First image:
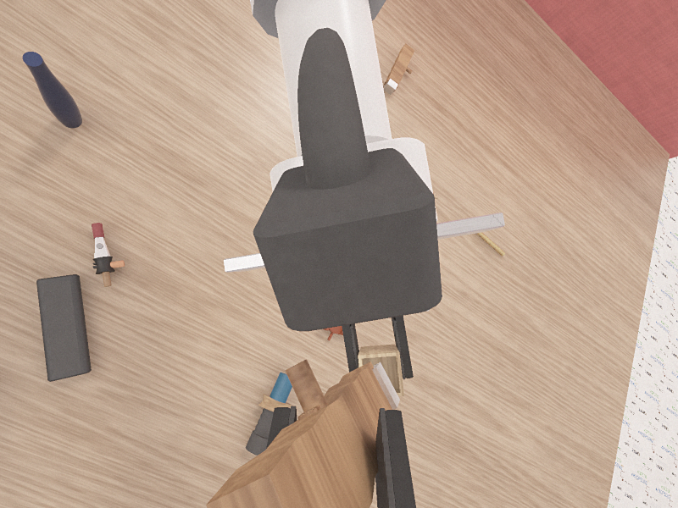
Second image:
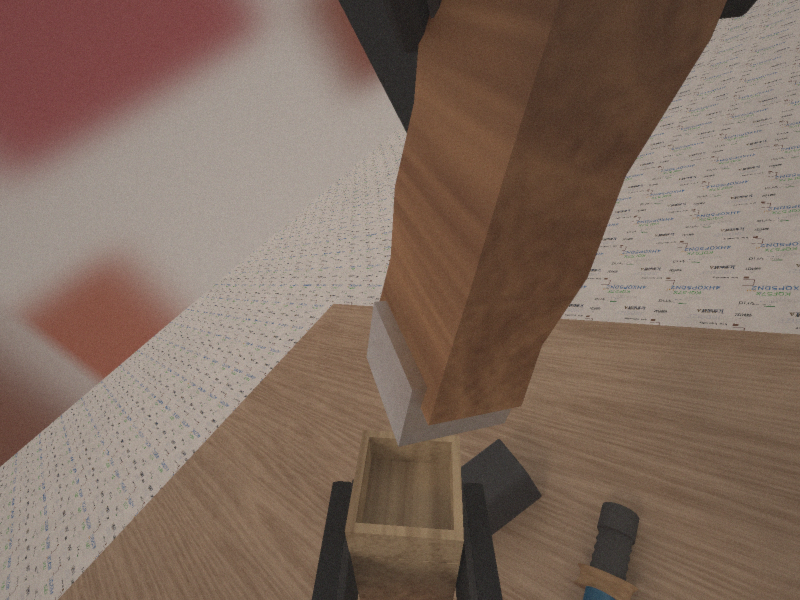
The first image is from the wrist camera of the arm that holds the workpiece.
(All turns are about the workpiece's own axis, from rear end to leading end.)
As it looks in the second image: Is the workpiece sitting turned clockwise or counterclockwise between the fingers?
counterclockwise
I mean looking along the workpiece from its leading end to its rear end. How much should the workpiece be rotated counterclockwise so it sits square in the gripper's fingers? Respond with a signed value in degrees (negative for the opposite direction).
29.7
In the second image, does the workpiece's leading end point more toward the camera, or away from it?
away
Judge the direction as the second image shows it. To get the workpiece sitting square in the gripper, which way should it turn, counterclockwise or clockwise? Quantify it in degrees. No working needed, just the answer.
clockwise, 29.7°
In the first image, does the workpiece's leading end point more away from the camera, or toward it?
away
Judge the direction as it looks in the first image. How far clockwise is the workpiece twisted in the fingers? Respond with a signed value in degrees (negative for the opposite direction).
-29.7
